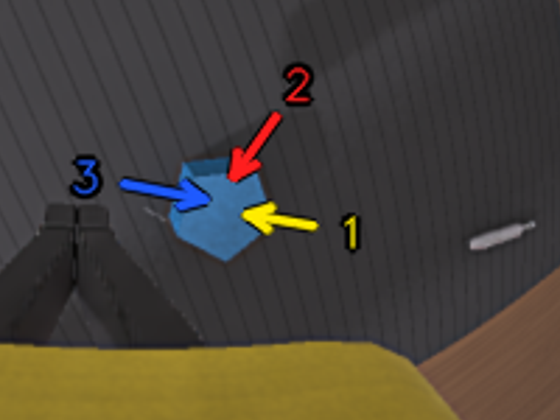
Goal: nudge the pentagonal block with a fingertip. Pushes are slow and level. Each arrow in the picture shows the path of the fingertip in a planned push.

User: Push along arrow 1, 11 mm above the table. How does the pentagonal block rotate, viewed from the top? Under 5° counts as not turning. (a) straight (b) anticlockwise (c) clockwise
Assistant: a
